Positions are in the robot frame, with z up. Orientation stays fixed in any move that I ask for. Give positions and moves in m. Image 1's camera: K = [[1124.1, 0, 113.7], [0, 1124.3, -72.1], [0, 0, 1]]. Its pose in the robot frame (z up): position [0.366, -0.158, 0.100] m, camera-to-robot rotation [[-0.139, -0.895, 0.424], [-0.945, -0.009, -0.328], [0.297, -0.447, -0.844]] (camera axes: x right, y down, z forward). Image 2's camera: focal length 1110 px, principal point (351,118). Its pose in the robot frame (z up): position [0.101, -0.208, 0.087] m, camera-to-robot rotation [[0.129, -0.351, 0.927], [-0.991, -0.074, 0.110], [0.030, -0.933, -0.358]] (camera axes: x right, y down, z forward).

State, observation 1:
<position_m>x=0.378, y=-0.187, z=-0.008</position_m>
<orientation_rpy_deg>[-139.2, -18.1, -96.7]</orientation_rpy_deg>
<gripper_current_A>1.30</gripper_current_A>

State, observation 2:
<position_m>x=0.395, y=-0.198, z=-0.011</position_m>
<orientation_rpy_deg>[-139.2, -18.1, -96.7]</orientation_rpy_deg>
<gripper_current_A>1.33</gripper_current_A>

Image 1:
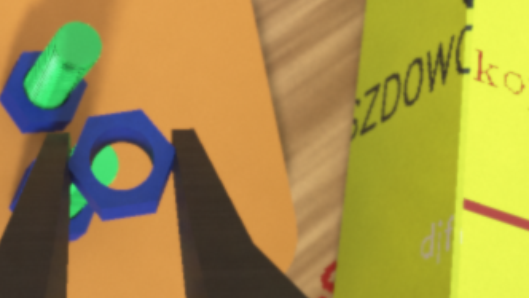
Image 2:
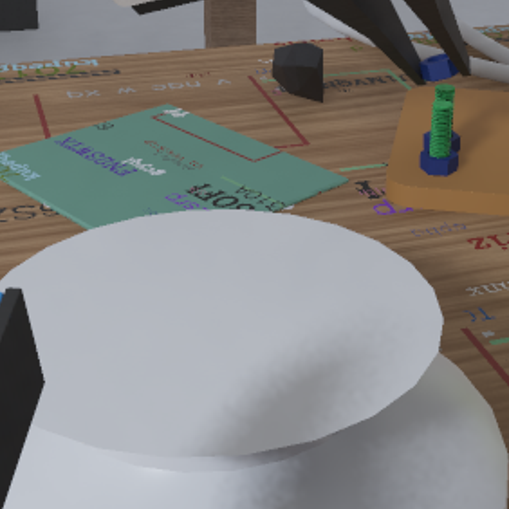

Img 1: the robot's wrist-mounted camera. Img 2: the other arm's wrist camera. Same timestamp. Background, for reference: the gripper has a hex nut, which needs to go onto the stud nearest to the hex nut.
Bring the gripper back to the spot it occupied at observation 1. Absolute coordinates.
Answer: x=0.378, y=-0.187, z=-0.008

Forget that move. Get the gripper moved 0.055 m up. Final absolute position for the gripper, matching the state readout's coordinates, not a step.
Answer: x=0.395, y=-0.198, z=0.044
